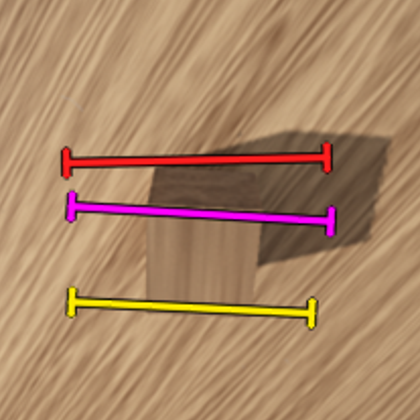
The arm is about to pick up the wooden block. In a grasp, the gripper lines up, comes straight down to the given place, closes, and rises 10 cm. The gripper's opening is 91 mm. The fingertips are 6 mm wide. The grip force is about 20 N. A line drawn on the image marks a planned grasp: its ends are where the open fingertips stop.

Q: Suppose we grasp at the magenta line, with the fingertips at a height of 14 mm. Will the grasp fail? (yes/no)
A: no
